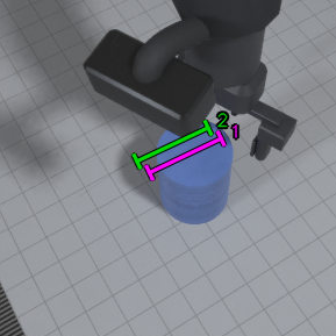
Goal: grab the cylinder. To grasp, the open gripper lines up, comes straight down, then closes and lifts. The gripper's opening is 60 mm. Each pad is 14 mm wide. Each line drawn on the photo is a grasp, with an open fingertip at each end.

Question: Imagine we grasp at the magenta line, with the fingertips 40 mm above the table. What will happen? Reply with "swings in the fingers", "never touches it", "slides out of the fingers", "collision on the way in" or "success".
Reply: success
